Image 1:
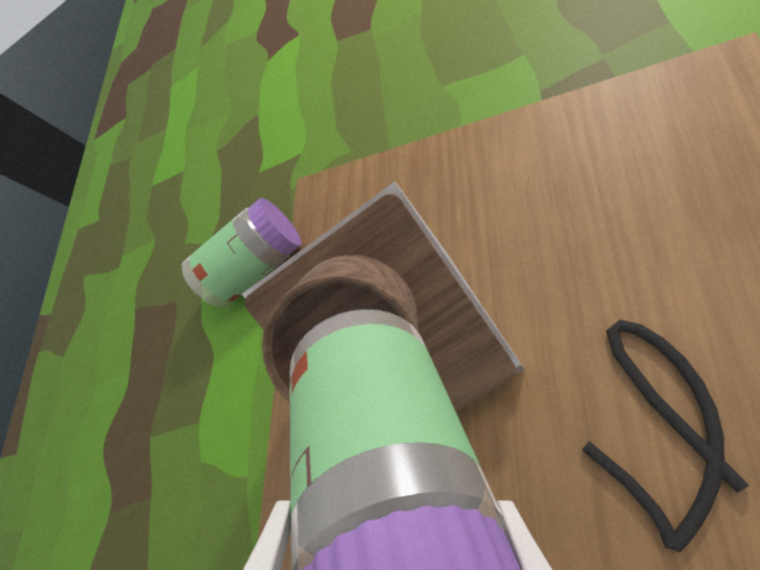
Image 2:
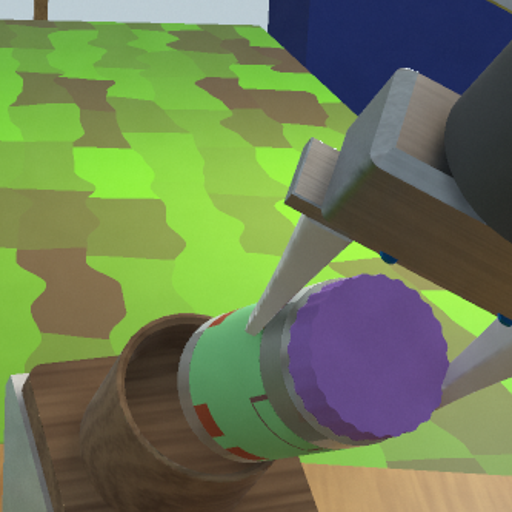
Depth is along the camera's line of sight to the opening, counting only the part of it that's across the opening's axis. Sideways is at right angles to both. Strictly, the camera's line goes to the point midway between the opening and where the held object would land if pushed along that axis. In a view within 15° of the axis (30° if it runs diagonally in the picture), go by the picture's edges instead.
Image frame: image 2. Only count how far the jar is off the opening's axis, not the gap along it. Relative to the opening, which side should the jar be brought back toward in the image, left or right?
Left
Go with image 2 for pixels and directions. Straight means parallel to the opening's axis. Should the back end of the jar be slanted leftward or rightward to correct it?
It should be slanted leftward.
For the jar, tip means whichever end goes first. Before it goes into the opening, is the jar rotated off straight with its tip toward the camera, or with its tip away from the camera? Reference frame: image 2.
It's rotated with its tip away from the camera.
